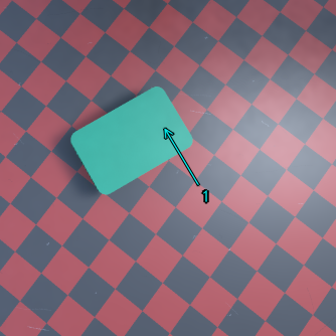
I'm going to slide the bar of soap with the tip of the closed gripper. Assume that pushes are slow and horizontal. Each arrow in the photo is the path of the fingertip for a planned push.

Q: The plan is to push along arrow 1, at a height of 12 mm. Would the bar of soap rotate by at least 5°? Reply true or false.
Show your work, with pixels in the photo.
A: The push goes from (198, 184) to (165, 129).
In the photo, it goes mostly up.
The center of mass is at (129, 140).
The push's line passes right of the center of mass.
Pushing up, right of the center of mass, turns it counterclockwise.
Answer: true
